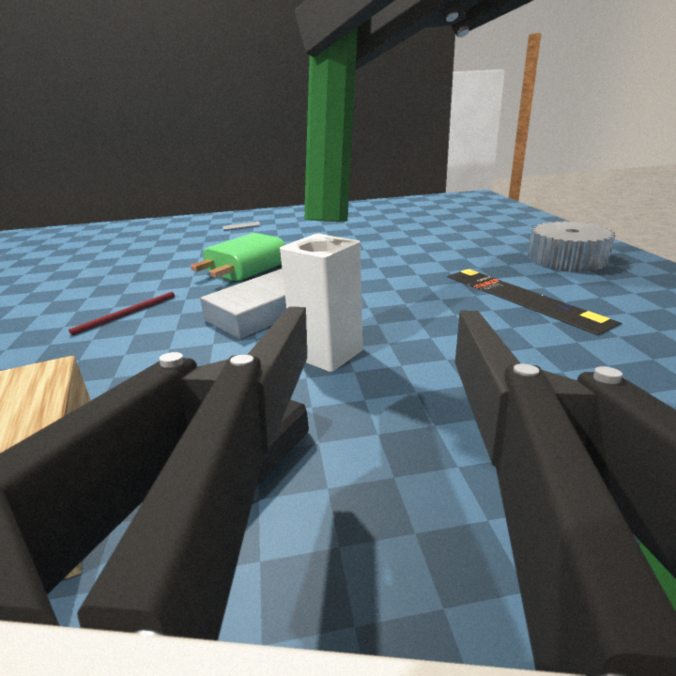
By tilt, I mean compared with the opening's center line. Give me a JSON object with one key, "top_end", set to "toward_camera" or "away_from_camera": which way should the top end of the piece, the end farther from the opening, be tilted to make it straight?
{"top_end": "toward_camera"}
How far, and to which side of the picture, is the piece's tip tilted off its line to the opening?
6.1° to the left
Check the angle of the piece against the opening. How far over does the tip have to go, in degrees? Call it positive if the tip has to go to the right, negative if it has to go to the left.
+6.1°
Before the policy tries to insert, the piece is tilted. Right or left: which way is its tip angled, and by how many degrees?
Left, 6.1 degrees
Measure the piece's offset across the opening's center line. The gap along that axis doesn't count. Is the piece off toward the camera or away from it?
away
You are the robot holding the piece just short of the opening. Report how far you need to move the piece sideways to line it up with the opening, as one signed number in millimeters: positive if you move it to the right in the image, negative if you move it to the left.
-3.1 mm
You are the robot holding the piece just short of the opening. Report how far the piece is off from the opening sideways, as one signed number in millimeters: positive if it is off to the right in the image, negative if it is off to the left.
+3.1 mm
